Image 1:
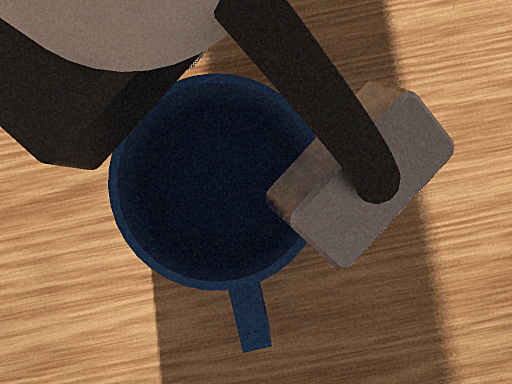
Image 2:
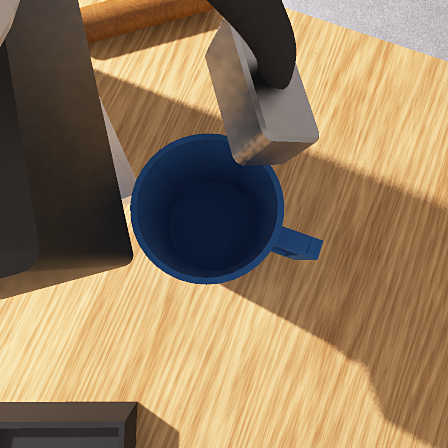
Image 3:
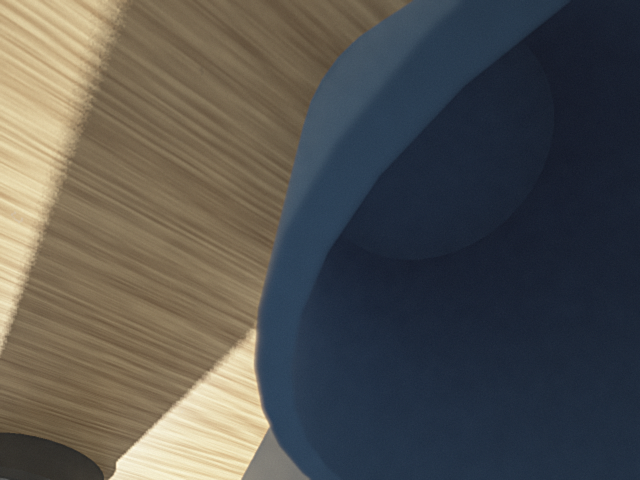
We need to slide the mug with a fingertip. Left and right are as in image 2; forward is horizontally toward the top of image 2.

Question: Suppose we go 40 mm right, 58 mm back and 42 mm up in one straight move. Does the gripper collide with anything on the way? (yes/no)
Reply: yes
